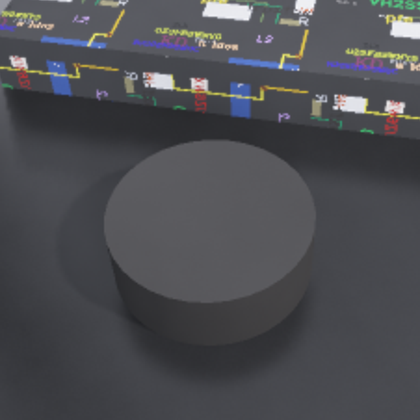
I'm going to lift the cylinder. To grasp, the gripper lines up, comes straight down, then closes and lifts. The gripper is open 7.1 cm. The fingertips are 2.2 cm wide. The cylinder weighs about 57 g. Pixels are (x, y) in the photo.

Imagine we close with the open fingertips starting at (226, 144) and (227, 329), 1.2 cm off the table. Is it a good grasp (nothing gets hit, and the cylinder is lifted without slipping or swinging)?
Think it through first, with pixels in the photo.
Way in: clear.
The fingers overlap it by 0.9 cm from their tips.
Width at the pads: 6.1 cm
Once gripped, the pads press on it head-on.
Weight: about 57 g
Center of mass: (211, 236), 0.5 cm horizontally from the middle of where it's gripped
The pads can hold that.
Answer: Yes.
